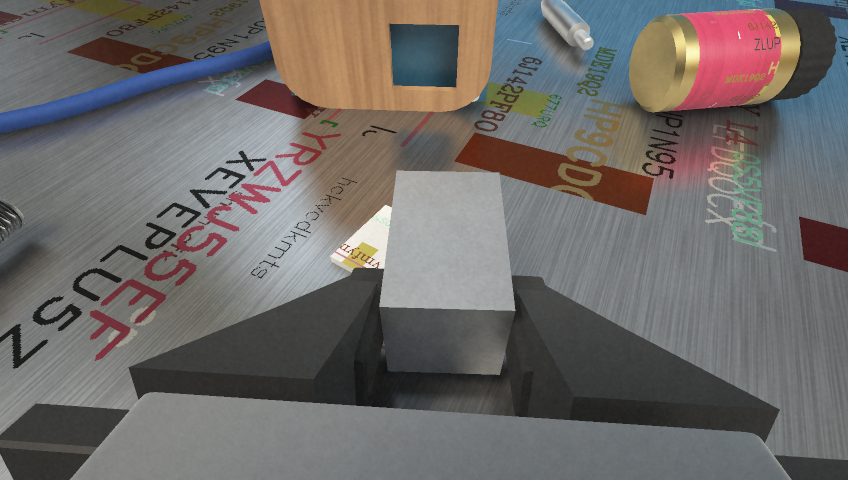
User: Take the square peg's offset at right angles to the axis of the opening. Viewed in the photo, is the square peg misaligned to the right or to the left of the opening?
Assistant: Right

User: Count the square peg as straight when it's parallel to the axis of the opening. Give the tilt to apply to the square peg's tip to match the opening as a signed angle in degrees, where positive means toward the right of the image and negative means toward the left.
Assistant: +2°

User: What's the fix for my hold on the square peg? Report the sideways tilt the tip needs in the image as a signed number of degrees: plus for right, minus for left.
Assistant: 2°

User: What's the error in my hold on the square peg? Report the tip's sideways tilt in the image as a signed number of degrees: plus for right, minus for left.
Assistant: -2°

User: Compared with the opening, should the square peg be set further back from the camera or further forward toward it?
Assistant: Further forward
